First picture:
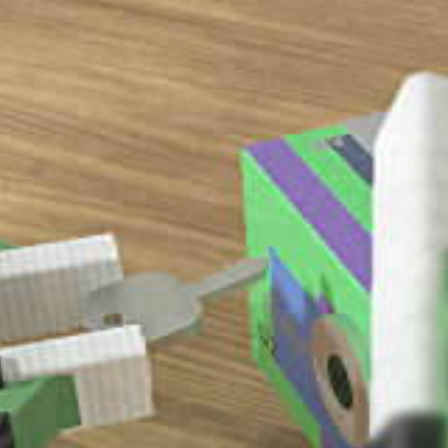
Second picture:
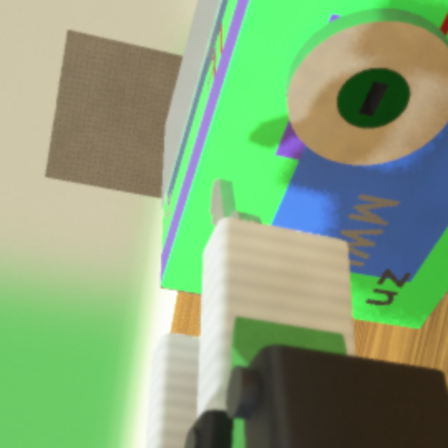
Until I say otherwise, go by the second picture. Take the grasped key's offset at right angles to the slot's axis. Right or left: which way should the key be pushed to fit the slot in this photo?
It should be pushed to the right.
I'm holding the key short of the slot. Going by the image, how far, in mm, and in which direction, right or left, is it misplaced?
27.2 mm, left
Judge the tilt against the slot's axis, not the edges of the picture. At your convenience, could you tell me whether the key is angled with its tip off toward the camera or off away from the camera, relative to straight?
Away
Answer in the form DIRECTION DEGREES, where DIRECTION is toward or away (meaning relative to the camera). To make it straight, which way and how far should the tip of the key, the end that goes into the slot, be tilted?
toward 11.0
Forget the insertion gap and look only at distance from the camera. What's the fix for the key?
Move it toward the camera.
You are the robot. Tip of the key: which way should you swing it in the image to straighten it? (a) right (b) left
a
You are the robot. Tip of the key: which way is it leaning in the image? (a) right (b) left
b
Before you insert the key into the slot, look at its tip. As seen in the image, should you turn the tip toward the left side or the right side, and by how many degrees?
The right side, 4.5 degrees
